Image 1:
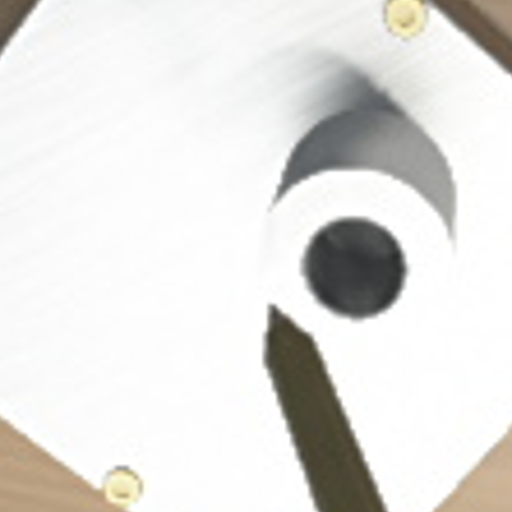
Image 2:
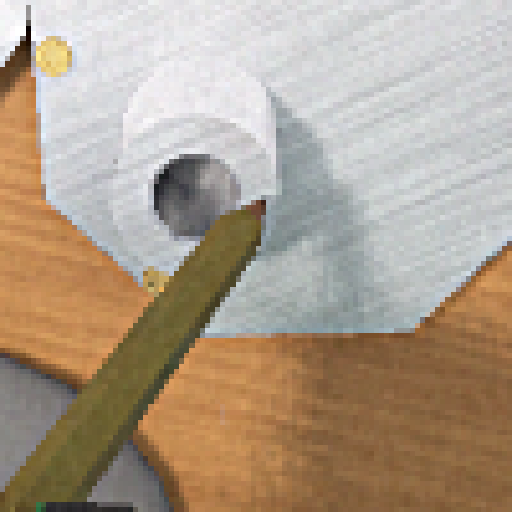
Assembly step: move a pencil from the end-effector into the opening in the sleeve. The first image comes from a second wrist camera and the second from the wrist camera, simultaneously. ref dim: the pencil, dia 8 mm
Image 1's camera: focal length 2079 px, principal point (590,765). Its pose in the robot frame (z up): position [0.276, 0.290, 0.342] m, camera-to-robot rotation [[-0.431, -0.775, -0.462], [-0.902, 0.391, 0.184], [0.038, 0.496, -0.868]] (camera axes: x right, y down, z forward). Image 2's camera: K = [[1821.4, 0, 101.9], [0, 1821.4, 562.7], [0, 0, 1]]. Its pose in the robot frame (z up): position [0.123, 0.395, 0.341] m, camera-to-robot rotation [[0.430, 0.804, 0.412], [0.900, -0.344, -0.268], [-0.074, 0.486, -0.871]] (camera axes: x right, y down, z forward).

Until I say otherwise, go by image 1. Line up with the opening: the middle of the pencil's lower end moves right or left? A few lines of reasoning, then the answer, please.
Leading end at (270,302), opening at (355,269)
Gap along the axis ≈ 7.1 mm
Pushed straight in, it lands at (275,288)
Its miss has a component of 72.3 px left
Scale that way ≈ 7.02 px/mm
Offset = 72.3 / 7.02 = 10.3 mm
=> Right

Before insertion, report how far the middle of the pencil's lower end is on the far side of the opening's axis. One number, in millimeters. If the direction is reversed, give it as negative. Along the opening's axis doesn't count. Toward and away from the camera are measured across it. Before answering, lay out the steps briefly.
Image 1: leading end at (270,302), opening at (355,269)
Image 2: leading end at (265,198), opening at (194,198)
Let g be the gap along the axis, d the offset away from image 1's camera, and s the offset to the right in image 1
s ≈ -10.3 mm
In image 1 it looks 7.3 mm out along the axis: 0.29 g + 0.96 d + 0.05 s = 7.3
In image 2 it looks -1.1 mm out along the axis: 0.31 g - 0.92 d - 0.23 s = -1.1
Solving: g = 6.8 mm, d = 6.1 mm
=> 6.1

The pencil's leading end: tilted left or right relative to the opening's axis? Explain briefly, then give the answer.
Leading end at (270,302)
50 mm back along its center line: (320,430)
If it were straight, that would be at (231,427)
The difference has a component of 86.6 px right
At about 8.35 px/mm, that's 86.6 / 8.35 = 10.4 mm
Its back end leans asin(10.4 / 50) = 12° that way, so its leading end points left
=> Left
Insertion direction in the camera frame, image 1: [-0.04, -0.50, 0.87]
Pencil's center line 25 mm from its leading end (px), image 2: (231,244)
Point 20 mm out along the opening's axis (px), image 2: (190,237)
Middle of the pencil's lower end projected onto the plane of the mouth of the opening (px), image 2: (265,184)
